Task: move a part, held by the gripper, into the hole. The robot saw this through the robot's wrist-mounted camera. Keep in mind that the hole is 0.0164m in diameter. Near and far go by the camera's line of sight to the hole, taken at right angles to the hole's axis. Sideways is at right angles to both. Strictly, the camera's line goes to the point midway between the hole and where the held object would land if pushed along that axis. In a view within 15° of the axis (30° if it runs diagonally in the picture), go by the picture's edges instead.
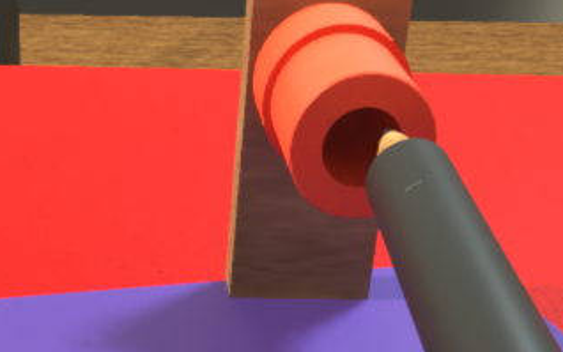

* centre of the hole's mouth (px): [362, 148]
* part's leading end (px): [386, 132]
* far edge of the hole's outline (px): [382, 180]
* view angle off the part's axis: 19°
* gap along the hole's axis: 1.3 mm
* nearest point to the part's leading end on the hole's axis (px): [363, 150]

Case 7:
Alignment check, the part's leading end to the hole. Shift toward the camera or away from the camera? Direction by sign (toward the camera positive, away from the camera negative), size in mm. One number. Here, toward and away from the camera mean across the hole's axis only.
-0.5

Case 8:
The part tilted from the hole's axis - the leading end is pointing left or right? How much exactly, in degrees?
right, 2°

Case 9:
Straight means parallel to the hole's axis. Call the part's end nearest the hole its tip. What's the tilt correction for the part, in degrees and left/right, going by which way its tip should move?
2° left

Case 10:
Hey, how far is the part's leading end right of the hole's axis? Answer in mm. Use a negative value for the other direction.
5.4

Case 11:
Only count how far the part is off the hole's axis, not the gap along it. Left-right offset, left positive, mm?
-5.4 mm
